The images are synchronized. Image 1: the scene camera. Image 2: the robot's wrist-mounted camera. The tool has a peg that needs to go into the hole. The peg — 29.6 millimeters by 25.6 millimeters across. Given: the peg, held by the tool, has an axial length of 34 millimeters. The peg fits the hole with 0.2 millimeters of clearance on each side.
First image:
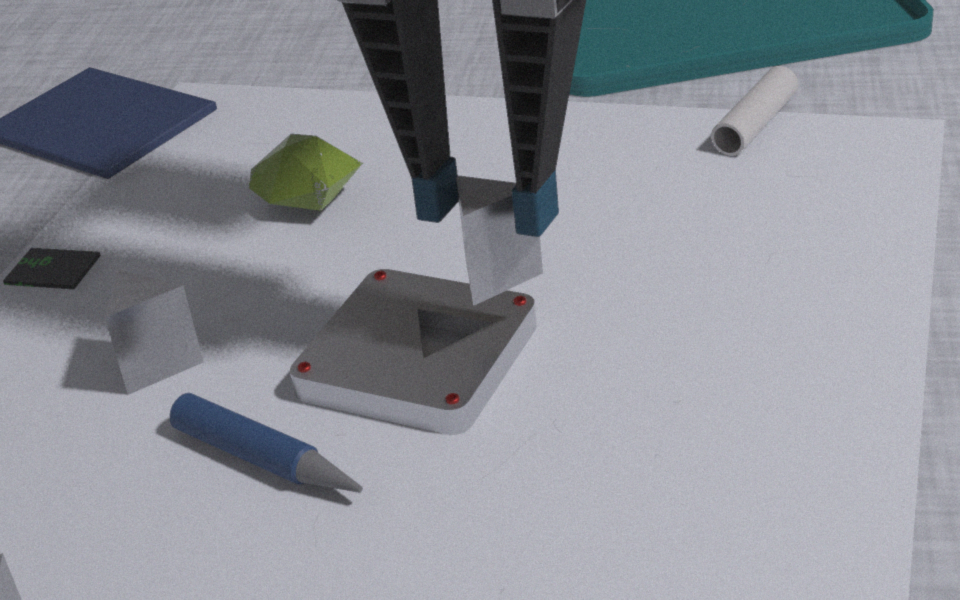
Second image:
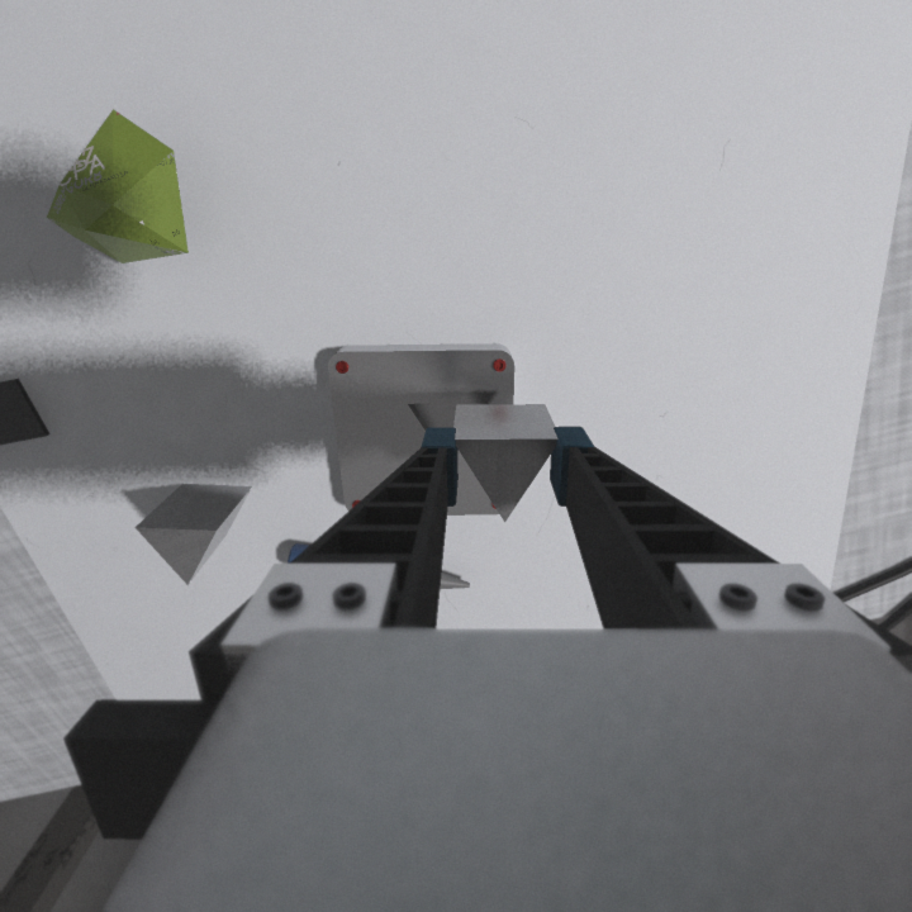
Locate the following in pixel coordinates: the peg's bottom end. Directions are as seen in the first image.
(494, 279)
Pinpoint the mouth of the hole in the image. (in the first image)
(444, 329)
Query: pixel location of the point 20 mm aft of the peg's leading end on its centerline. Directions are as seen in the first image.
(488, 229)
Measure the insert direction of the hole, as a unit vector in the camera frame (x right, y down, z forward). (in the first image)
[0.10, 0.81, 0.58]
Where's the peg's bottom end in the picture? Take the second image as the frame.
(500, 428)
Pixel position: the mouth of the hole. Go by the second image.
(447, 424)
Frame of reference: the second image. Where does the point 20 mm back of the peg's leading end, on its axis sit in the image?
(503, 449)
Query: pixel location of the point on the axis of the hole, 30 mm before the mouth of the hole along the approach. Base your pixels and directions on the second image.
(445, 457)
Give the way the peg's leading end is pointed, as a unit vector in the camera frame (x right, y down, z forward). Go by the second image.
[0.02, -0.36, 0.93]
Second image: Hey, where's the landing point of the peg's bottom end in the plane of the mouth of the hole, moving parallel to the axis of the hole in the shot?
(496, 408)
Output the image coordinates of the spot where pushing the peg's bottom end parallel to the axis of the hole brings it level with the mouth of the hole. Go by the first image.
(499, 328)
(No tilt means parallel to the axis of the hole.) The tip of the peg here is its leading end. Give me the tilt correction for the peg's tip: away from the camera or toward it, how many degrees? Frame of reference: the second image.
Toward the camera, 3.0°
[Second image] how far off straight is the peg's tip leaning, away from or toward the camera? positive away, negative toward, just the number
+3.0°
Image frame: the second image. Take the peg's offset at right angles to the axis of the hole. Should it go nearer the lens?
No
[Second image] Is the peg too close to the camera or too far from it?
Too close
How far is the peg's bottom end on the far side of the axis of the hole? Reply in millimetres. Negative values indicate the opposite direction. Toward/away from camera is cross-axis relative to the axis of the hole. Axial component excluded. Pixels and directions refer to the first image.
-3.4
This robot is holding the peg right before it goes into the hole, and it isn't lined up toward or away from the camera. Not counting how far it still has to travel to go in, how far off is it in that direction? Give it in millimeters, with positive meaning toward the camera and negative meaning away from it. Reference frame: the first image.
+3.4 mm
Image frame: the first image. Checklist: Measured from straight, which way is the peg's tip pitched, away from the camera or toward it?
The tip is pitched 3.2° toward the camera.
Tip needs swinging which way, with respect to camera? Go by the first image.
Away from the camera.
